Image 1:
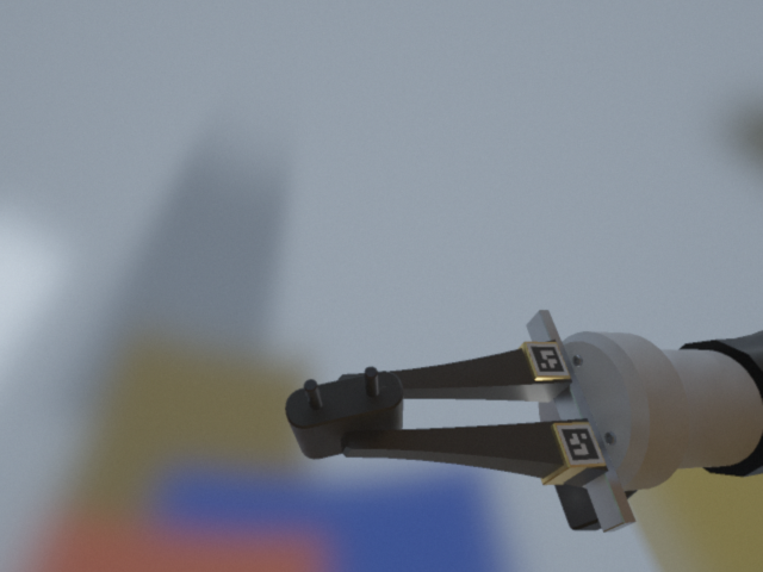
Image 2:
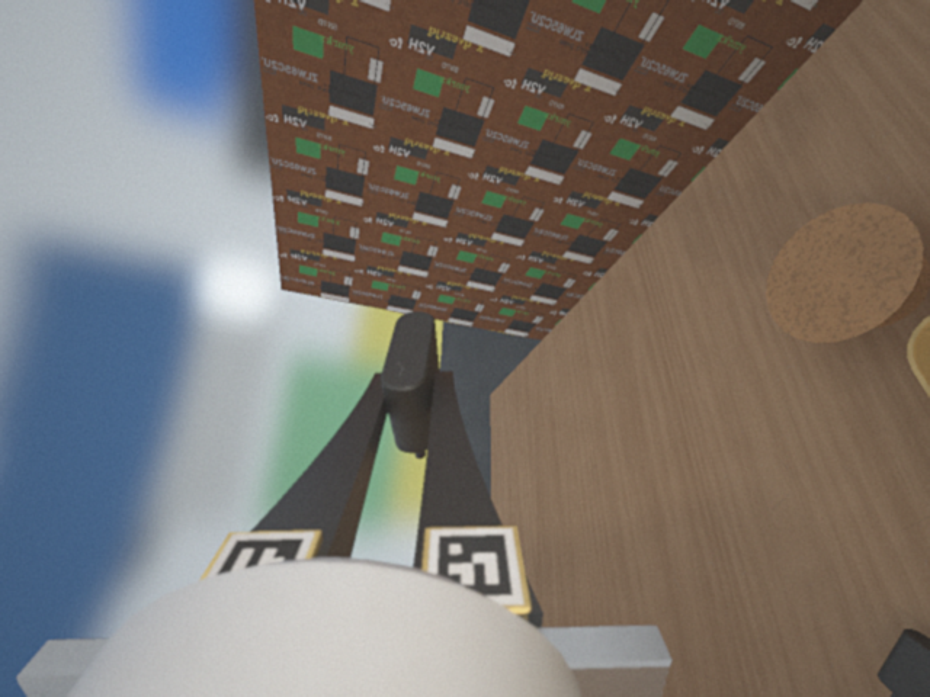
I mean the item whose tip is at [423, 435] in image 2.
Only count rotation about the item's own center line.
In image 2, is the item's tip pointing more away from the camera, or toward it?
away
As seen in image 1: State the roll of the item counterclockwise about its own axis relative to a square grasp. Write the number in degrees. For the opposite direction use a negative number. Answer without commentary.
4
